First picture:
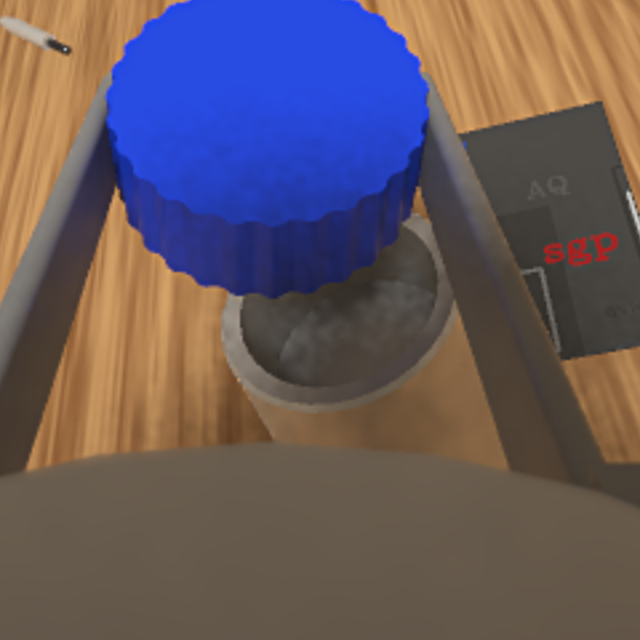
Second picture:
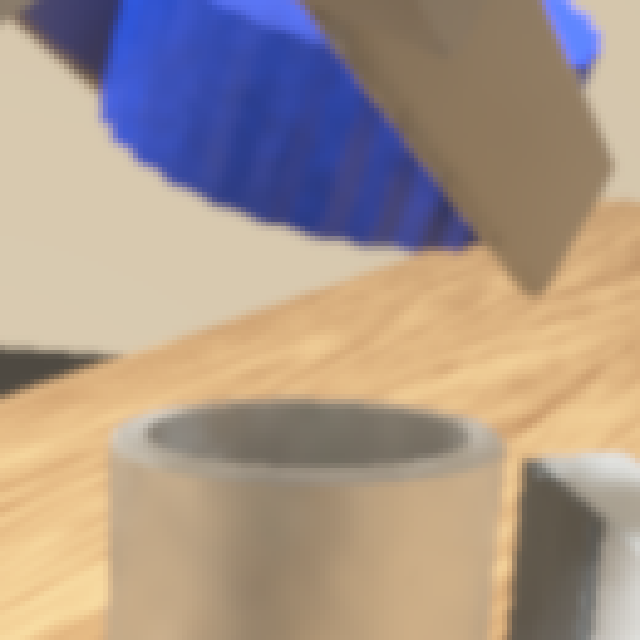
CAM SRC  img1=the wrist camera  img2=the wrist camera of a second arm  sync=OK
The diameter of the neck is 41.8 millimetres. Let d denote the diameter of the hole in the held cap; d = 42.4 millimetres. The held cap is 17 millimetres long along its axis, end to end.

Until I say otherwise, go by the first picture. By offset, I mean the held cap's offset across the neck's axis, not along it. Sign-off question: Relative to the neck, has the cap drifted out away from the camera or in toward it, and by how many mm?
Out away from the camera, 3.7 mm
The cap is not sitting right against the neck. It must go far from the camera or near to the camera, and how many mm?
Near to the camera, by 3.7 mm.
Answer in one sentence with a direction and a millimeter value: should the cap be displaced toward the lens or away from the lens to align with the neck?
It should be displaced 3.7 mm toward the lens.
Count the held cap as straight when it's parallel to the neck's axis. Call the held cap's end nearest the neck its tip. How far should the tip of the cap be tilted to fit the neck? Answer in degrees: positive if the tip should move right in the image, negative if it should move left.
+16°
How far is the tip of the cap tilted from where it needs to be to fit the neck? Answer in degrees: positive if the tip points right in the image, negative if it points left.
-16°
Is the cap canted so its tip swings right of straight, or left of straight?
Left
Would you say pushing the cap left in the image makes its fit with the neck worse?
Yes
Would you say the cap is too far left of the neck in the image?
Yes
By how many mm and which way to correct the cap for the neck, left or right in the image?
0.8 mm right
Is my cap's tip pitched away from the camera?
Yes.
